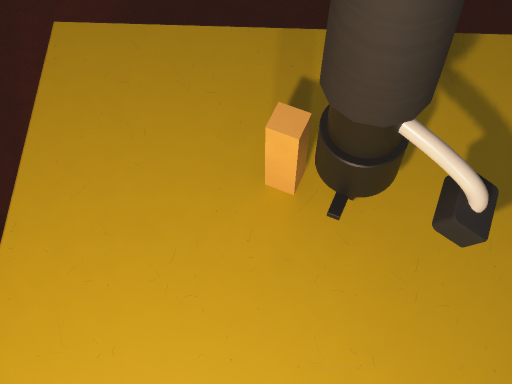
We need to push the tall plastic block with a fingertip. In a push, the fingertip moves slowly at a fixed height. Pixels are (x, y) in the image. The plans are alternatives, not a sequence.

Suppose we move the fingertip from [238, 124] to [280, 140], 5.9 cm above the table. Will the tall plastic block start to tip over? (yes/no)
yes

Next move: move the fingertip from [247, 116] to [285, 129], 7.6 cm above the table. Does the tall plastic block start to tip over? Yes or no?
Yes

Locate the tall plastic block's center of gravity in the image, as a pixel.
[286, 151]
